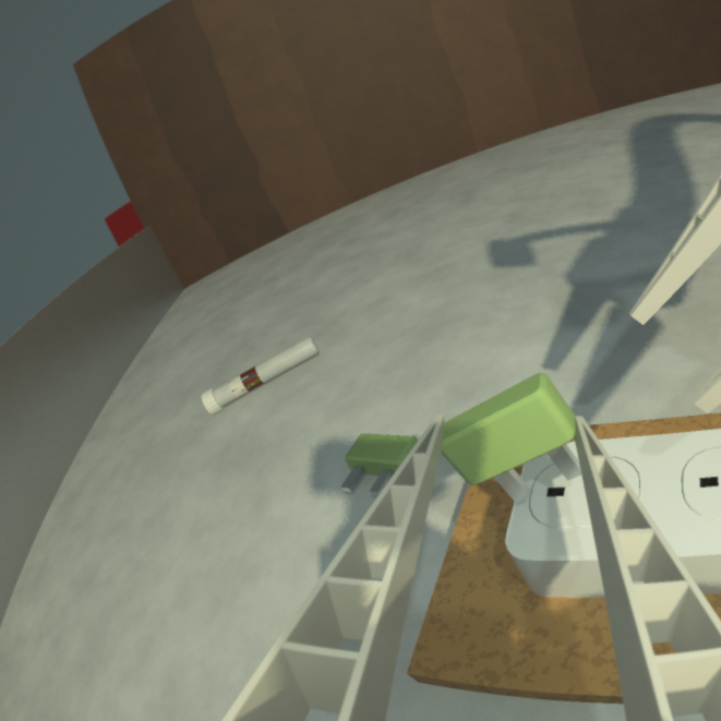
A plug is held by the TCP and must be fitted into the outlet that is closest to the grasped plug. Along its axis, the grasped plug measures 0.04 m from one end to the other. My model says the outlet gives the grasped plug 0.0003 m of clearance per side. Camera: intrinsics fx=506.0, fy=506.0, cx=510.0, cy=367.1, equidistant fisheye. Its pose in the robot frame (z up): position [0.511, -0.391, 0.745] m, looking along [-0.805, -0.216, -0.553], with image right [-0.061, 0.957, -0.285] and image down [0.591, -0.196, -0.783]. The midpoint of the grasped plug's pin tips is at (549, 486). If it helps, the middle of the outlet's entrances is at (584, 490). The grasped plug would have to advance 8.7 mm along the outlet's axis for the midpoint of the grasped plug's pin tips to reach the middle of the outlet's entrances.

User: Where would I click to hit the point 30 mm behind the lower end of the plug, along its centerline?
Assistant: (503, 428)
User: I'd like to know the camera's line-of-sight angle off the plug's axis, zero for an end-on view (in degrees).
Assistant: 56 degrees
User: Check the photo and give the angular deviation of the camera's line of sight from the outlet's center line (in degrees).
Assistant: 41 degrees
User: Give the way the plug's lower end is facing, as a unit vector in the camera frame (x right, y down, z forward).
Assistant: [0.55, 0.75, 0.36]
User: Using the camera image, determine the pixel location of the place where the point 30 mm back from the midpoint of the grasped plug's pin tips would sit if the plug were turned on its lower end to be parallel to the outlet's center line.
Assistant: (528, 428)
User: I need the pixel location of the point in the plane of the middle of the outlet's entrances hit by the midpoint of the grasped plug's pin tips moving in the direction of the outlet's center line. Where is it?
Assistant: (555, 500)
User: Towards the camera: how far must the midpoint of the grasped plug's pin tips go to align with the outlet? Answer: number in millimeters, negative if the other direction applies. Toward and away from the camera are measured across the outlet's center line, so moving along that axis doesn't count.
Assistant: -0.2
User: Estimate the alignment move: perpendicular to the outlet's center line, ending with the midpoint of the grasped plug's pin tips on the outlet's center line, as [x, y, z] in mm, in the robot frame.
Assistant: [-2.8, 11.2, 0.0]
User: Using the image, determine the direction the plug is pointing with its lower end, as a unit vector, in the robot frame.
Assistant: [0.12, 0.31, -0.94]
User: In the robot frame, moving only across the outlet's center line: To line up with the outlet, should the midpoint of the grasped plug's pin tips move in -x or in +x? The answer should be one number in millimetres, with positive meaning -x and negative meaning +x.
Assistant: 2.8
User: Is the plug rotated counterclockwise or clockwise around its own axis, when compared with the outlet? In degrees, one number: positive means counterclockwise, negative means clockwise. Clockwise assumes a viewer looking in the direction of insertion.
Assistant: 10
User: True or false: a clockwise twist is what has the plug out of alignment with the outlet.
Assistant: False
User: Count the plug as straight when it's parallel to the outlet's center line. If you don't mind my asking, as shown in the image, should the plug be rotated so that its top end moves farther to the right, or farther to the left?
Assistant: Its top end should move 16° farther to the right.
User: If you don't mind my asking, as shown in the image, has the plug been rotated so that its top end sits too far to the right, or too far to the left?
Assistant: Its top end sits 16° too far to the left.
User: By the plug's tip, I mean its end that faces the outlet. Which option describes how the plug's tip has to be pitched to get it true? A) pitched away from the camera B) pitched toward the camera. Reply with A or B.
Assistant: A
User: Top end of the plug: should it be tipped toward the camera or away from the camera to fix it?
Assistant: toward
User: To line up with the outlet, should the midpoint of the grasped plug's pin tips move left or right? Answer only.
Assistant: right
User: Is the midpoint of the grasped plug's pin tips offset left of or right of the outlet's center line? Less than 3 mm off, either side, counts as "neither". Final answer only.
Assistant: left
